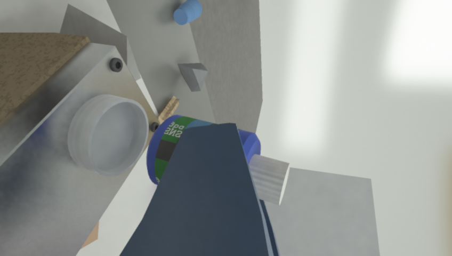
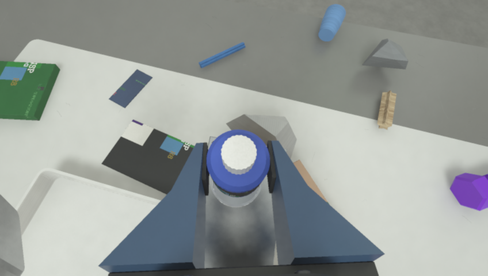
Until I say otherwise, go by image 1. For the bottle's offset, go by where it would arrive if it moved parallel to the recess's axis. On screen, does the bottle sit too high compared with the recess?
Yes
